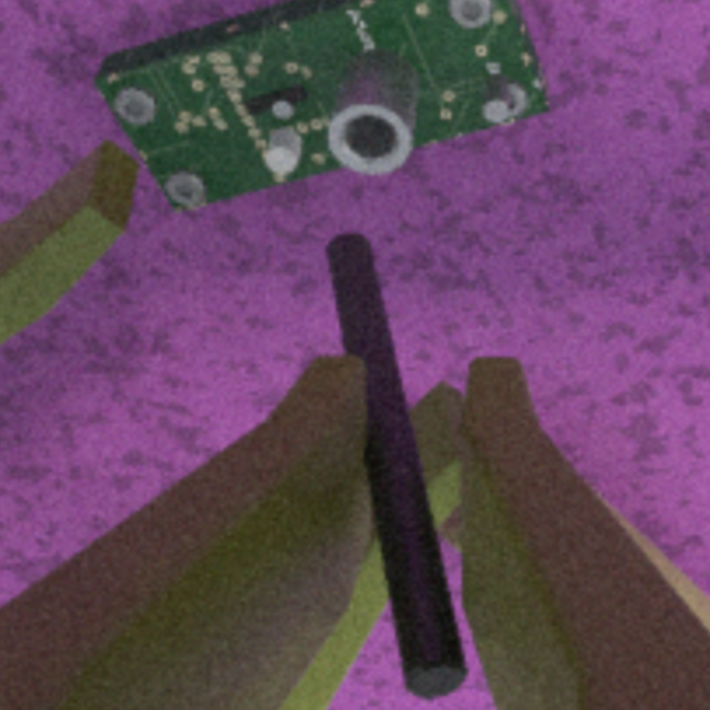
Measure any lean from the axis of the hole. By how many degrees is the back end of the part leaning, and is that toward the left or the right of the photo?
14°, toward the right.
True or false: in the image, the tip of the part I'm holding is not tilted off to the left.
False
